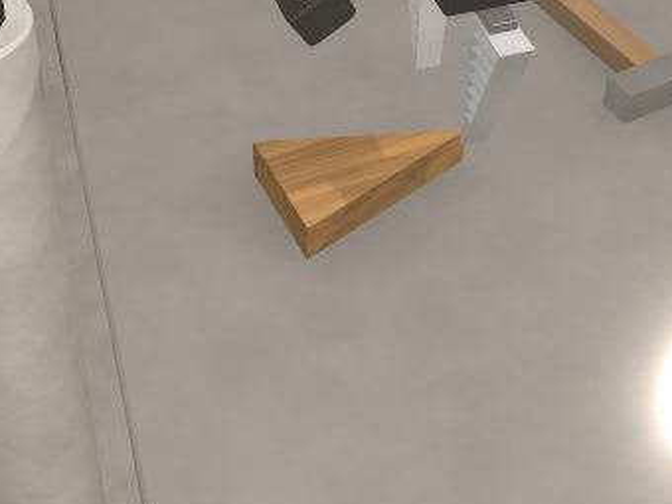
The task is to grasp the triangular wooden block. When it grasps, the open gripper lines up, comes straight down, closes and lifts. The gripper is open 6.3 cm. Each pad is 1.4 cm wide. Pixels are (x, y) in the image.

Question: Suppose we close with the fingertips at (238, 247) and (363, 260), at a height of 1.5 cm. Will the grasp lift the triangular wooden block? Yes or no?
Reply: No
